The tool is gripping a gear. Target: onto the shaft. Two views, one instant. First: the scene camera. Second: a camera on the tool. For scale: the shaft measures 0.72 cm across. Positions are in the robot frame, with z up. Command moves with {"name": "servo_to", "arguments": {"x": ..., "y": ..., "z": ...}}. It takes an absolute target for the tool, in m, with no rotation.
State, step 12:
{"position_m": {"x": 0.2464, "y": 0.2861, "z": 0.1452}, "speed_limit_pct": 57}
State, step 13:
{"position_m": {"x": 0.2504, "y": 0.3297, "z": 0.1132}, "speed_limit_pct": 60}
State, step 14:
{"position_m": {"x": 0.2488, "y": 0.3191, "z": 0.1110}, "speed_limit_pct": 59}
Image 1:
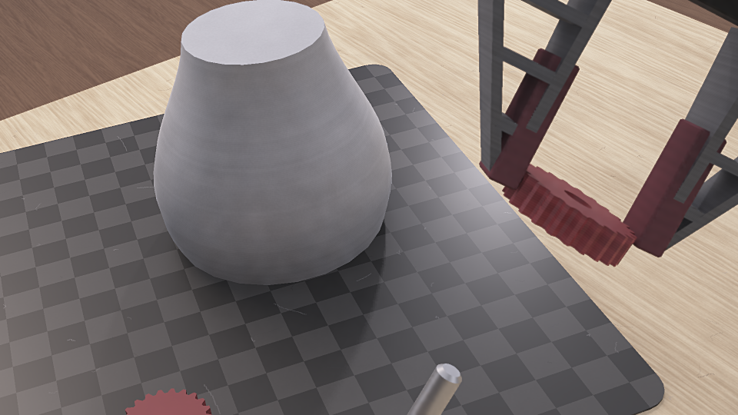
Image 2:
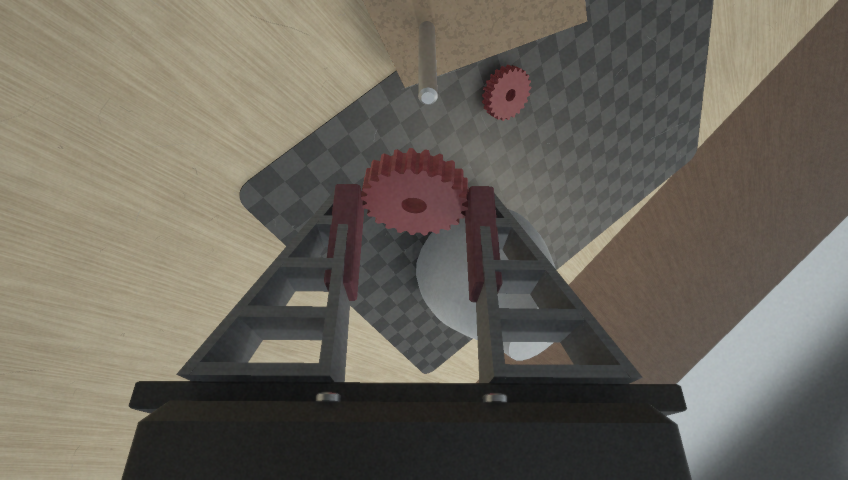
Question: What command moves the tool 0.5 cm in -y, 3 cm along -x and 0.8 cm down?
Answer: {"name": "servo_to", "arguments": {"x": 0.2188, "y": 0.3141, "z": 0.1030}}

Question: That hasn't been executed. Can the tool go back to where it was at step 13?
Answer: {"name": "servo_to", "arguments": {"x": 0.2504, "y": 0.3297, "z": 0.1132}}
